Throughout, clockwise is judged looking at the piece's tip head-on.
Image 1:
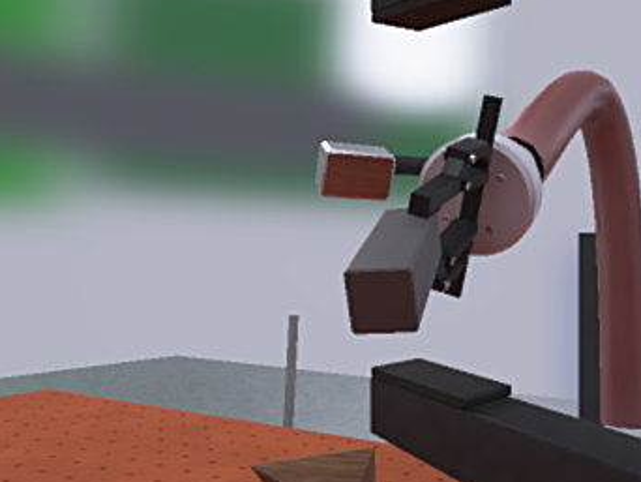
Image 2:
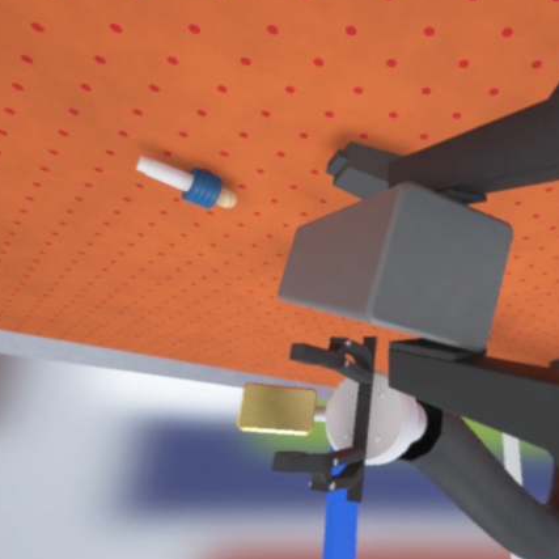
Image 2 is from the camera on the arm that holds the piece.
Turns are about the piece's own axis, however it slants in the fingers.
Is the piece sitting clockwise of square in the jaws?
no

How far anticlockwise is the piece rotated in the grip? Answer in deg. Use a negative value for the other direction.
16
